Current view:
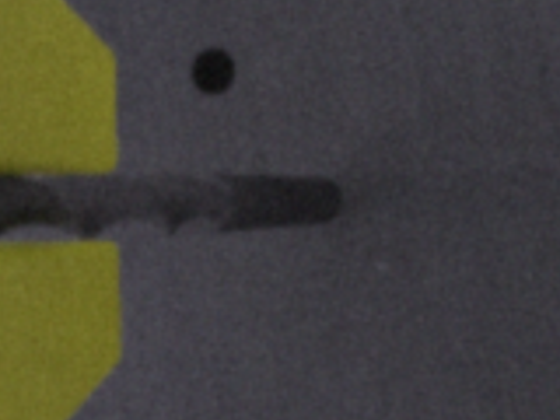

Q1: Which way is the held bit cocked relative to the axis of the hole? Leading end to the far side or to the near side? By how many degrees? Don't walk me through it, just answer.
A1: Far side, 1°
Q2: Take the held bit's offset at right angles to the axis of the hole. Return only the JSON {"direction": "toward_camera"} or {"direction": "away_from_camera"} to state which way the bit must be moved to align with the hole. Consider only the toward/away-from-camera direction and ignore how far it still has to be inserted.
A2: {"direction": "away_from_camera"}
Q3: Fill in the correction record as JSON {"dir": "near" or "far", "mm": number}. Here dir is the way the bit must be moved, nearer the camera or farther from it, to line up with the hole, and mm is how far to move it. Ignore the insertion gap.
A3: {"dir": "far", "mm": 17.3}
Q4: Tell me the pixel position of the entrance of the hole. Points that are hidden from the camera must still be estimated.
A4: [212, 71]
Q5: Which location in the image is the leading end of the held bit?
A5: [322, 200]
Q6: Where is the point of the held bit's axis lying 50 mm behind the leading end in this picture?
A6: [96, 206]
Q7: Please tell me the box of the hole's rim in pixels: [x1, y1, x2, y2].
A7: [191, 48, 233, 94]
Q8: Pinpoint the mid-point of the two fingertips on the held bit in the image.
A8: [41, 208]
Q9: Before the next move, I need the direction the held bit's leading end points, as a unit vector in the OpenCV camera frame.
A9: [0.33, -0.02, 0.94]
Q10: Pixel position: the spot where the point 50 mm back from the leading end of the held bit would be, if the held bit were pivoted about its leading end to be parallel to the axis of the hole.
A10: [86, 204]
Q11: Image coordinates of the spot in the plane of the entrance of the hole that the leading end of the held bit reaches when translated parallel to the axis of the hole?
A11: [334, 200]
